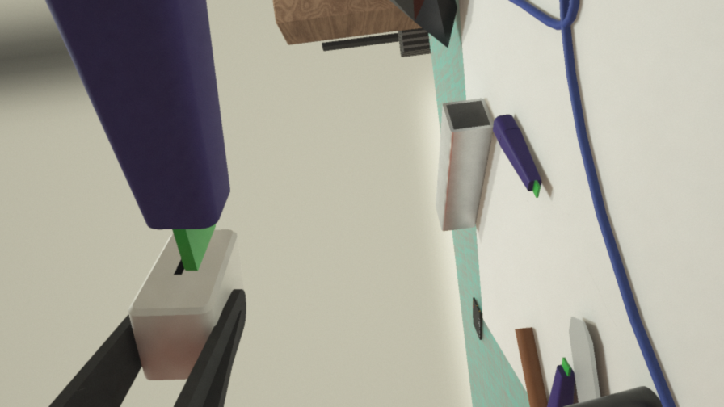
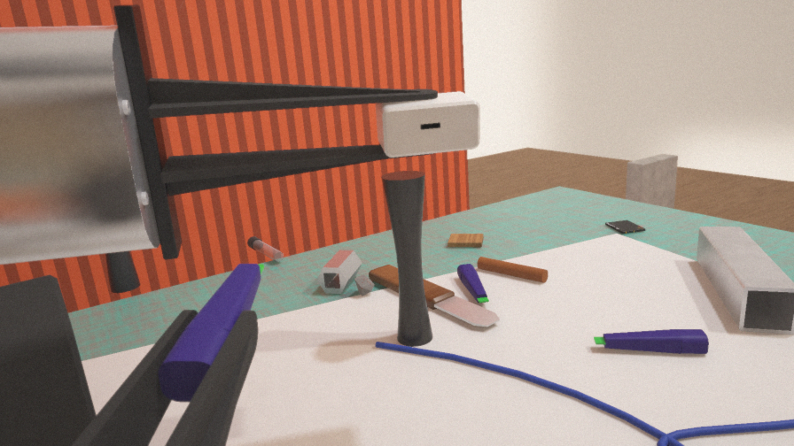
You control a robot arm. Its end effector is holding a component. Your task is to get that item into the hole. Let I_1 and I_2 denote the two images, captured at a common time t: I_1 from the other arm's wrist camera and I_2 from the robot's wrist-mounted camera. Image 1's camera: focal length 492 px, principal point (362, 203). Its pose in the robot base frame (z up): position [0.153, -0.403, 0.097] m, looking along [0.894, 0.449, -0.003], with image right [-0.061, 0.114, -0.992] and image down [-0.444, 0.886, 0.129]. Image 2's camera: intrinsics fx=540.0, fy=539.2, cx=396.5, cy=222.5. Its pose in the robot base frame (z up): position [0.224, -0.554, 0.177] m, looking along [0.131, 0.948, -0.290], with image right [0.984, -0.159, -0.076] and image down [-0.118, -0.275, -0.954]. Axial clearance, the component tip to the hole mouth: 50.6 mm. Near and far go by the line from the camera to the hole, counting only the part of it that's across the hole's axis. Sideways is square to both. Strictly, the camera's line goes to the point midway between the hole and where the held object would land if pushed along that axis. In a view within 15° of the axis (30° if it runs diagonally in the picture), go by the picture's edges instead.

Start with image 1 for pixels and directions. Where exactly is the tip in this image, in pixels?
(201, 247)

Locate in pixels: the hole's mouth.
(181, 266)

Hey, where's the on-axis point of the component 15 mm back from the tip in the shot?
(166, 117)

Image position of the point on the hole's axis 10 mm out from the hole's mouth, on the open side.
(176, 235)

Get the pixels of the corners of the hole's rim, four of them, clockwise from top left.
(181, 258), (189, 258), (181, 274), (173, 274)

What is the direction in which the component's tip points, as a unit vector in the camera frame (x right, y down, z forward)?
[0.01, 0.81, 0.59]

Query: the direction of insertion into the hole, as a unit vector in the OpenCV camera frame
[-0.01, 0.90, 0.44]

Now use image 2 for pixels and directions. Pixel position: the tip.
(253, 265)

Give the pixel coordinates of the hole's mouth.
(430, 126)

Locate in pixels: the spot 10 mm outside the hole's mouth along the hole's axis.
(436, 131)

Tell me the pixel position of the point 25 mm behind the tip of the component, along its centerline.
(232, 303)

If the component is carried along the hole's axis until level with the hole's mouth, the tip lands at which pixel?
(262, 210)

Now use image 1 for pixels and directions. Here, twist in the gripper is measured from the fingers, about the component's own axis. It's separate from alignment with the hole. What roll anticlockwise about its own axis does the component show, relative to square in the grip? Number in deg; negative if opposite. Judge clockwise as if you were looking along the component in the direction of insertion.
0

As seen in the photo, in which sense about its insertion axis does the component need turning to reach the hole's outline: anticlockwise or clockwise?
anticlockwise

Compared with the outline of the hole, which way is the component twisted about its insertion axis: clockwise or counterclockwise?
It's twisted clockwise.

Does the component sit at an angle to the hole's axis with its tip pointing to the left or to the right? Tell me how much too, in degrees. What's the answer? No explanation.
5° right

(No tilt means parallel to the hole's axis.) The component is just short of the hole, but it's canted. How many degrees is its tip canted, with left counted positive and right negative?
-5°

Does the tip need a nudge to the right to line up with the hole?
No

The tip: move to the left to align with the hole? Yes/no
Yes

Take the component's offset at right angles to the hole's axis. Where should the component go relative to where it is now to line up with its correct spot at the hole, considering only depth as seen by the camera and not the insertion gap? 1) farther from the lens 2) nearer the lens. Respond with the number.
1

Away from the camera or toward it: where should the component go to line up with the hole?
Away from it

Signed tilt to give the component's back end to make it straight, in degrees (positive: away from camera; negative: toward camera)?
+8°

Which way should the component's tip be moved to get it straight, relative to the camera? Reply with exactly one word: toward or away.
toward
